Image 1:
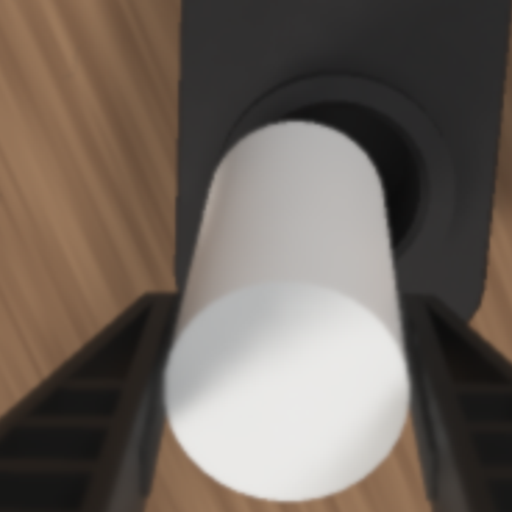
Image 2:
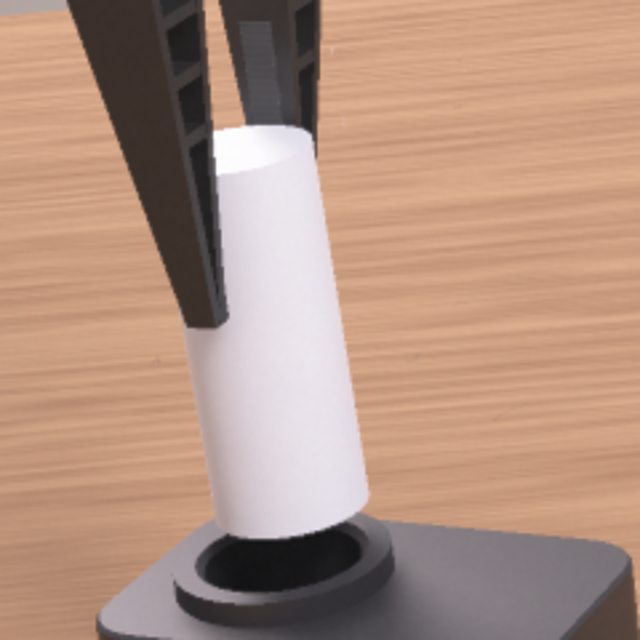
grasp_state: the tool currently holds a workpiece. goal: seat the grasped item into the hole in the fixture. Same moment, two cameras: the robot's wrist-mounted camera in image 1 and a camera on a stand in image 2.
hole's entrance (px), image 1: (334, 194)
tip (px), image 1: (295, 205)
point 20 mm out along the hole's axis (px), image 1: (339, 238)
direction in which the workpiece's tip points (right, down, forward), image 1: [0.07, -0.35, 0.94]
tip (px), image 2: (292, 506)
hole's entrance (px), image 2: (282, 554)
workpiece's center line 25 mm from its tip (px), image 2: (266, 349)
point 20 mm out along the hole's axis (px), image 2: (265, 429)
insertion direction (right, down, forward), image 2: [0.07, 0.95, 0.31]
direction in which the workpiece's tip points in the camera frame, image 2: [0.10, 0.95, 0.28]
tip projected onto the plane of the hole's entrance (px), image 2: (297, 538)
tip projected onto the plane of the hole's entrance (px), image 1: (295, 195)
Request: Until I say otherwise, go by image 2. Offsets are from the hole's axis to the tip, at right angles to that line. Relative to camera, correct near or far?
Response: Near
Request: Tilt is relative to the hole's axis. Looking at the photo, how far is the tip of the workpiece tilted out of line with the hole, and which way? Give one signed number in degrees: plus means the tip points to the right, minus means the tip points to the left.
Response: 2°
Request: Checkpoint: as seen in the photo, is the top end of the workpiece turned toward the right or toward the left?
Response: left
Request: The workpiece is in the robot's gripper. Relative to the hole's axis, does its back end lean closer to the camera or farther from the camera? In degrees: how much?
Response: 2 deg farther
